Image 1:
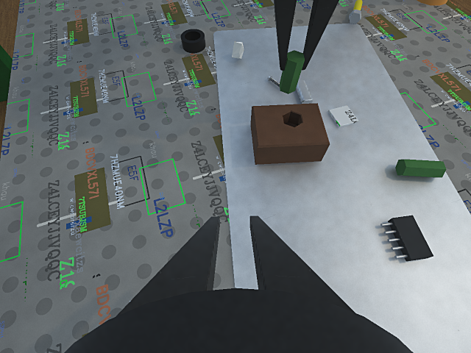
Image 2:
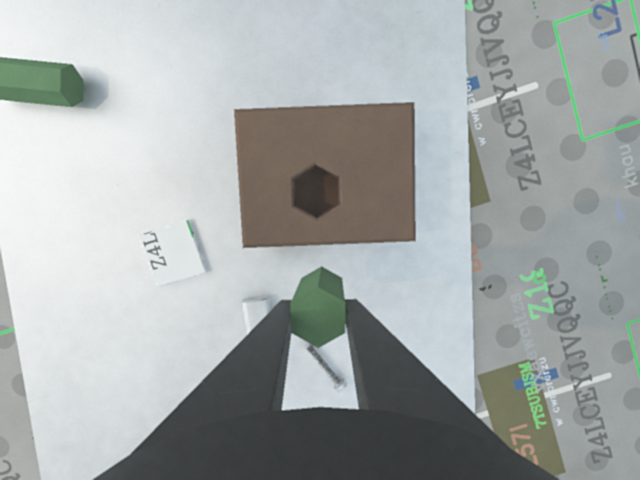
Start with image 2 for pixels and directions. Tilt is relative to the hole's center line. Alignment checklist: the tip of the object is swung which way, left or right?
right
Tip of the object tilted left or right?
Right
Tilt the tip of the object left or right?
Left
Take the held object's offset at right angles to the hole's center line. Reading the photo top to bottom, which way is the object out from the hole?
Toward the bottom
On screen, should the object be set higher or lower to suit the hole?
higher
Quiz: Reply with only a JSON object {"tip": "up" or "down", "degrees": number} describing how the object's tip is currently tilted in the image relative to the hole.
{"tip": "down", "degrees": 1.6}
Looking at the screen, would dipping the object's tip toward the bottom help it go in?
No
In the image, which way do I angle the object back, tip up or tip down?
Tip up
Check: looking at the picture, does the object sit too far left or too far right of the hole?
Too far right
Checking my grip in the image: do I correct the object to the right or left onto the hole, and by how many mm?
Left, 2.3 mm
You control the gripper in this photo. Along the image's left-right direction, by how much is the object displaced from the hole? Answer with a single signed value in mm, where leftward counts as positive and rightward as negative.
-2.3 mm
